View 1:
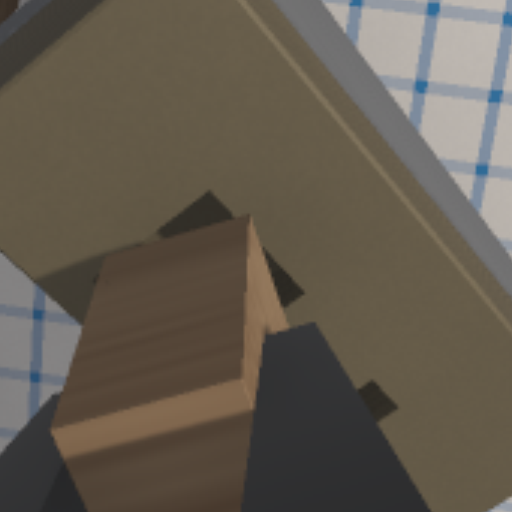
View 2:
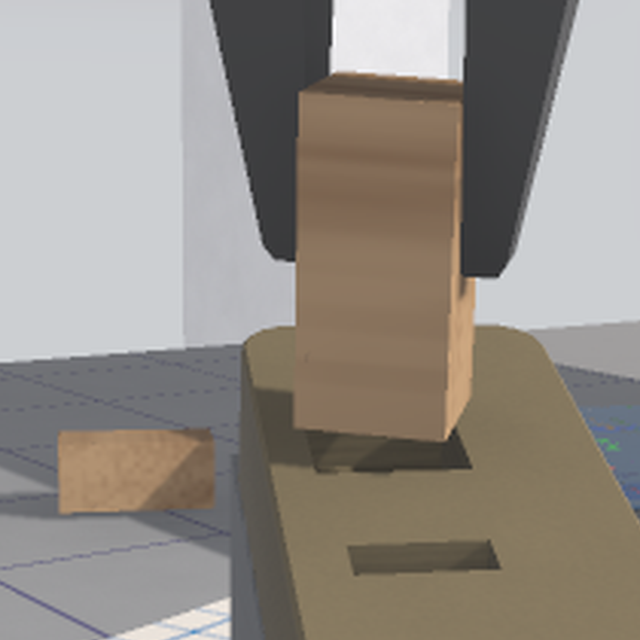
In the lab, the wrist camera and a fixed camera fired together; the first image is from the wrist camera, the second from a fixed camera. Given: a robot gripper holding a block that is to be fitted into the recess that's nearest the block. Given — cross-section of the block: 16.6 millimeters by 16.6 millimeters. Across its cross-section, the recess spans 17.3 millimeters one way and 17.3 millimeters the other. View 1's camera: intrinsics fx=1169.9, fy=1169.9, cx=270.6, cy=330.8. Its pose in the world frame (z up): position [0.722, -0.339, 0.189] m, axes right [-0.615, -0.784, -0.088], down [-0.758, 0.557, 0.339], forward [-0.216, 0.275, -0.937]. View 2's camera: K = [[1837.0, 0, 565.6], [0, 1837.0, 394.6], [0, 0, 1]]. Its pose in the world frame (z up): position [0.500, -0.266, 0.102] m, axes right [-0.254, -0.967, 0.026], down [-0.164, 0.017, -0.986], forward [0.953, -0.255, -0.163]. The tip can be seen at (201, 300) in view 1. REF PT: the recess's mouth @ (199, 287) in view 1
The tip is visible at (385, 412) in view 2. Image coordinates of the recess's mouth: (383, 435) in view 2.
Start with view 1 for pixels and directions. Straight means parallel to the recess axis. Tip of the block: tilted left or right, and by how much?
Right by 5°

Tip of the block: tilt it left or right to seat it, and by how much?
Left by 5°

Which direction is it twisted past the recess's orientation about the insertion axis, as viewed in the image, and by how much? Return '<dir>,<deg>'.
clockwise,21

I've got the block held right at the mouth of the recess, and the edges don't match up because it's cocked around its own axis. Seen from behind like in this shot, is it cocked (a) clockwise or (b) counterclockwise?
a

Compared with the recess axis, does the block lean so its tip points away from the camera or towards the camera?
away

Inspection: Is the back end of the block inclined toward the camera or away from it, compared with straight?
The back end is inclined 6° toward the camera.

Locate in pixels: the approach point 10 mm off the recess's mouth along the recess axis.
(203, 334)

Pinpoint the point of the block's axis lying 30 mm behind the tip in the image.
(183, 445)

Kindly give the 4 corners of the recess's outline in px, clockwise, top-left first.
(91, 280), (209, 189), (305, 293), (190, 375)

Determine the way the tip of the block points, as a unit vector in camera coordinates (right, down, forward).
[0.00, -0.45, 0.89]

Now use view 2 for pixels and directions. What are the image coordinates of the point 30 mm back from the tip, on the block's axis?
(393, 146)

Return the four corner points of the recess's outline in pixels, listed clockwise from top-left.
(298, 402), (445, 400), (473, 469), (315, 473)

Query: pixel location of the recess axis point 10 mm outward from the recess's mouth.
(388, 354)

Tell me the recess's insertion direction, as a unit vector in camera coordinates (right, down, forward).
[-0.10, 0.90, 0.43]

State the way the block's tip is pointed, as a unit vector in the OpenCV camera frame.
[-0.06, 0.95, 0.31]

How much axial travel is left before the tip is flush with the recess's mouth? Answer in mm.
3 mm

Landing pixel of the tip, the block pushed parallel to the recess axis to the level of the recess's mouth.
(384, 435)

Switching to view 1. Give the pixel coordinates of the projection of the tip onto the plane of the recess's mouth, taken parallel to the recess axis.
(200, 287)

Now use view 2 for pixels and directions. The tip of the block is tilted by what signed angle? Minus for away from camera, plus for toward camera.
+8°
